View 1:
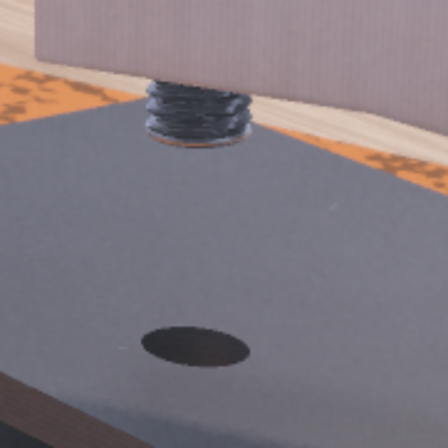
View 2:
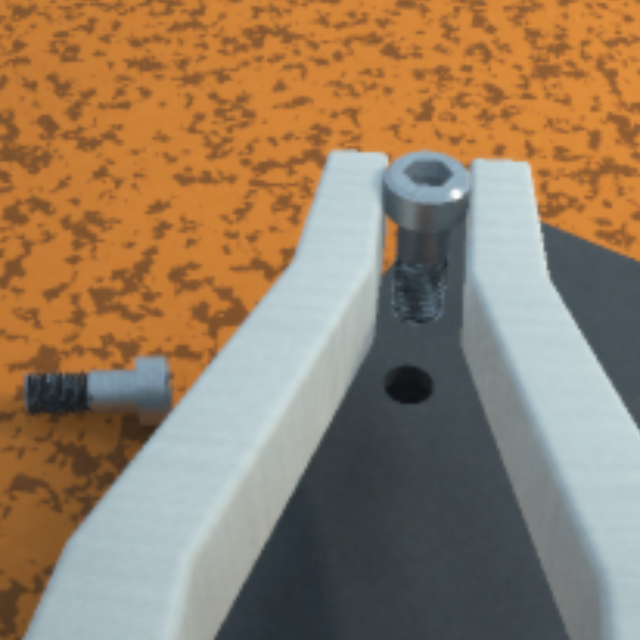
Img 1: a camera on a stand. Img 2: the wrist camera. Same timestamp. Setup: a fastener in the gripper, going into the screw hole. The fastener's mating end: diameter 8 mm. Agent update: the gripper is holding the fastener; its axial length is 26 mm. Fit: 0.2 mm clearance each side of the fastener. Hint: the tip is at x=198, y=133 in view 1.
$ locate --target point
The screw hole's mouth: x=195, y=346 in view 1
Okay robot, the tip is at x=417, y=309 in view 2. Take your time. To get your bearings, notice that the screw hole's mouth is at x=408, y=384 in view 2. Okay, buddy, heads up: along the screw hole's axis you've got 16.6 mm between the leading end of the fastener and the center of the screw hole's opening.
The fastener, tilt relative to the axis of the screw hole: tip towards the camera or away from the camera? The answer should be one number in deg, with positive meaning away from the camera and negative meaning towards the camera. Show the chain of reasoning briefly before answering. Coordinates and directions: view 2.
If it were straight, the fastener would be seen about 43° from end-on
It's seen about 48° from end-on
Its rear end leans 48 - 43 = 5° away from the camera, so its tip points towards the camera
=> -5
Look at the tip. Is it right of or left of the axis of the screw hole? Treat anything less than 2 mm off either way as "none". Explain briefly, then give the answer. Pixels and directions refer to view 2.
Tip at x=417, y=309, screw hole at x=408, y=384
Gap along the axis ≈ 16.6 mm
Pushed straight in, it lands at x=409, y=377
Its miss has a component of 0.0 px right
Scale that way ≈ 6.14 px/mm
Offset = 0.0 / 6.14 = 0.0 mm
=> none
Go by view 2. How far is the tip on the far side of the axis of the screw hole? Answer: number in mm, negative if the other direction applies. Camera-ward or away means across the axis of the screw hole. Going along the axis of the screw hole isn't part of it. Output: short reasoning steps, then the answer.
View 2: tip at x=417, y=309, screw hole at x=408, y=384
View 1: tip at x=198, y=133, screw hole at x=195, y=346
Let g be the gap along the axis, d the offset away from view 2's camera, and s the offset to the right in view 2
s ≈ 0.0 mm
In view 2 it looks 11.7 mm out along the axis: 0.64 g + 0.77 d = 11.7
In view 1 it looks 15.6 mm out along the axis: 0.93 g + 0.11 d + 0.34 s = 15.6
Solving: g = 16.6 mm, d = 1.4 mm
=> 1.4
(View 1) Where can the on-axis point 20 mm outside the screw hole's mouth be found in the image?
x=222, y=92
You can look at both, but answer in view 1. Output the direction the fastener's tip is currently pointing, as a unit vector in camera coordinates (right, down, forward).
[0.00, 0.92, 0.39]
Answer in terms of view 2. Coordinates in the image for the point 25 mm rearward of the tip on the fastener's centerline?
x=427, y=178
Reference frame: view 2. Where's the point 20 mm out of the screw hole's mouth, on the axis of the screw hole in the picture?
x=418, y=301
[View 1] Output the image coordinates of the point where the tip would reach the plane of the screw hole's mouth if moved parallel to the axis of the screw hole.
x=177, y=342
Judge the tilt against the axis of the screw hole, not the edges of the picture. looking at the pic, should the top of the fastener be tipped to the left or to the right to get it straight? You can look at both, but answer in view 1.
right
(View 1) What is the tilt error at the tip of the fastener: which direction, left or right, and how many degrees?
Right, 5°
